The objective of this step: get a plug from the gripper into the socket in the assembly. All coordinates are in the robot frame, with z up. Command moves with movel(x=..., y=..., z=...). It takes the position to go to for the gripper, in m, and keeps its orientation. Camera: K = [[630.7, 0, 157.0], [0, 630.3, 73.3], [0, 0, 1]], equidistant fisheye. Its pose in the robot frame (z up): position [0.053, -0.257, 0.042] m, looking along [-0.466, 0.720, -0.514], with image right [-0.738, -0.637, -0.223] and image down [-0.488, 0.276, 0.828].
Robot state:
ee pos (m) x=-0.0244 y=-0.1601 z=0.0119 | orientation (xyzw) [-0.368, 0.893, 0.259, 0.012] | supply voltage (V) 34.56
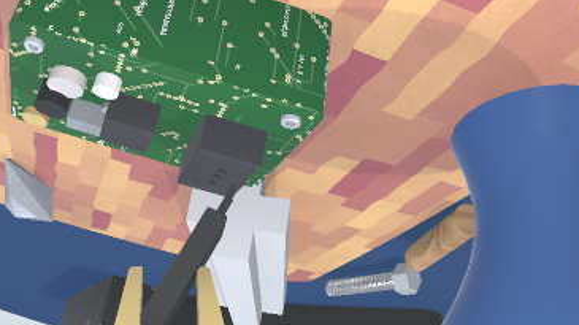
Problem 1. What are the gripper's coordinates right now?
x=-0.0244 y=-0.1601 z=0.0119
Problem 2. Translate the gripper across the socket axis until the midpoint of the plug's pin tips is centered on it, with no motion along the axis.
movel(x=-0.0209, y=-0.1581, z=0.0119)
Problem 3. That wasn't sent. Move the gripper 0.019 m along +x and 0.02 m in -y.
movel(x=-0.0054, y=-0.1801, z=0.0119)
